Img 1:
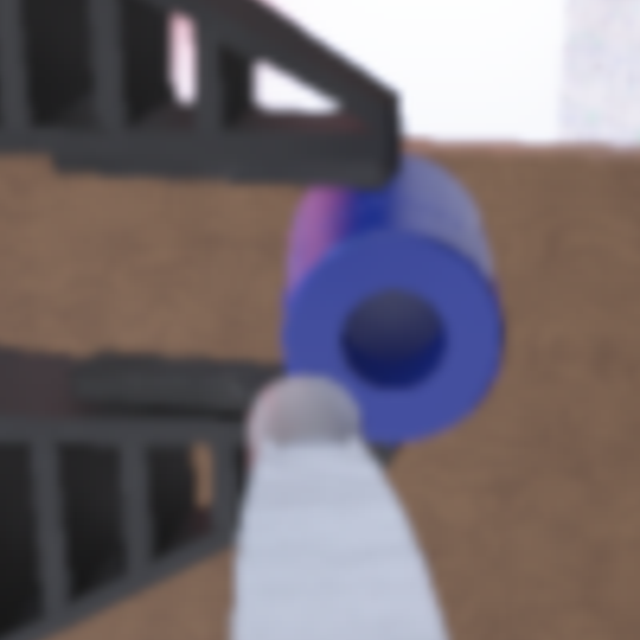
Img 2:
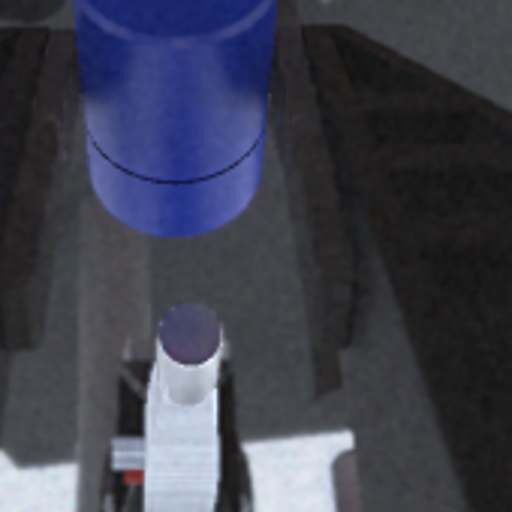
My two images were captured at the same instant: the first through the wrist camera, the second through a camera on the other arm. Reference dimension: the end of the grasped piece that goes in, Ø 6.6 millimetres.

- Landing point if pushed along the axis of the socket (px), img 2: x=192, y=218
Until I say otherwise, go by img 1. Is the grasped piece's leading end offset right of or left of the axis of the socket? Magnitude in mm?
5.7 mm left
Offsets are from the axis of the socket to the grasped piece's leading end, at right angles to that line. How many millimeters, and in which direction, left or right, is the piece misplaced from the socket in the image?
5.7 mm, left
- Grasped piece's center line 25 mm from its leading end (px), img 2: x=182, y=423
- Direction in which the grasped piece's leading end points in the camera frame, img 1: [-0.08, -0.45, 0.89]
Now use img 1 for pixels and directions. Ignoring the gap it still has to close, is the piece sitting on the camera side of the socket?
Yes
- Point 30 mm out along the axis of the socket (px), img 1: x=406, y=511
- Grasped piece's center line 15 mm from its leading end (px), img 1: x=318, y=533
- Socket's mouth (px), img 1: x=393, y=341
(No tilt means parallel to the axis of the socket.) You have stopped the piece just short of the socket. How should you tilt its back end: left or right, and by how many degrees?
Left, 3.6°
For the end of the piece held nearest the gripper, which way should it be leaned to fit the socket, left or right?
left
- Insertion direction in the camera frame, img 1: [-0.02, -0.42, 0.91]
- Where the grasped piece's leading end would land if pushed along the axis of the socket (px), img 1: x=310, y=322
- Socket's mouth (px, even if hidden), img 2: x=175, y=162
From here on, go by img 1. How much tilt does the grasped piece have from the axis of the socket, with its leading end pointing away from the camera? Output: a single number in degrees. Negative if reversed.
-1.6
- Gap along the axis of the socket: 20.2 mm
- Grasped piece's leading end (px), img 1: x=305, y=425
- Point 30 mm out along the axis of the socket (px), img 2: x=176, y=325
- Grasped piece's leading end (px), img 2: x=190, y=333
